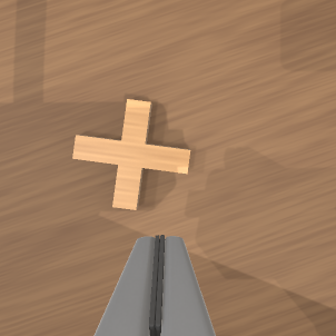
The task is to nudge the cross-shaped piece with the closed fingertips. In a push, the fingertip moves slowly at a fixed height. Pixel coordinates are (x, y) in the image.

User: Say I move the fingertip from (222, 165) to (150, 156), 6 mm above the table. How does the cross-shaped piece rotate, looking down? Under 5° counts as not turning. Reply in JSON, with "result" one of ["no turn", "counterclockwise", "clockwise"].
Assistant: {"result": "no turn"}
